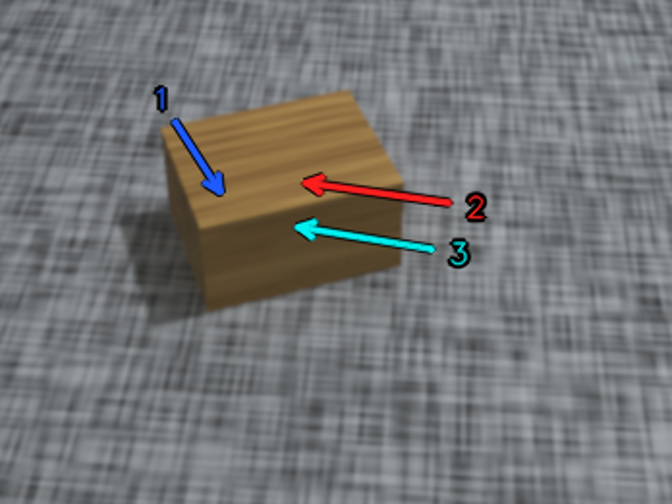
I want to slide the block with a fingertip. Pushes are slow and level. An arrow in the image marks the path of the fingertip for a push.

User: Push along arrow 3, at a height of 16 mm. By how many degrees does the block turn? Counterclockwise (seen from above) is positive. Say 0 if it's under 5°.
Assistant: 0
